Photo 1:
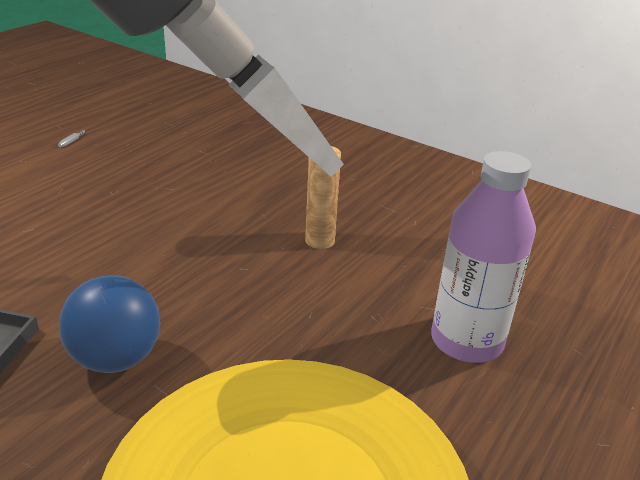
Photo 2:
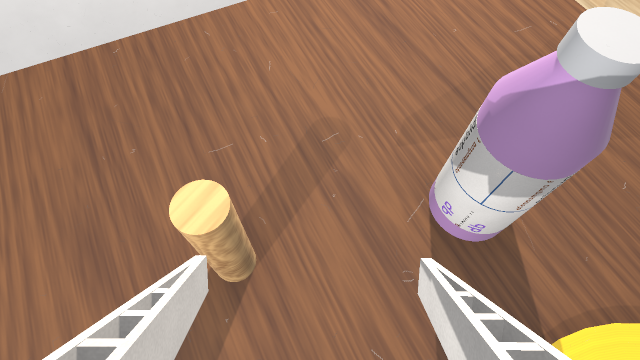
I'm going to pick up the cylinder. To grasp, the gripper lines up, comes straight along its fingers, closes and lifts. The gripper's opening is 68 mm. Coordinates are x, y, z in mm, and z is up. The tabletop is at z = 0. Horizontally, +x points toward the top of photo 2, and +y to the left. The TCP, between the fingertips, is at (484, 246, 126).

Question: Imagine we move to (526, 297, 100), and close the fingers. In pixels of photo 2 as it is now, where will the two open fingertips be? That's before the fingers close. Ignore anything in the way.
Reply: (115, 191) and (273, 194)

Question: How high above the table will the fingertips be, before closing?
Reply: 100 mm

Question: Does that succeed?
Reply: No
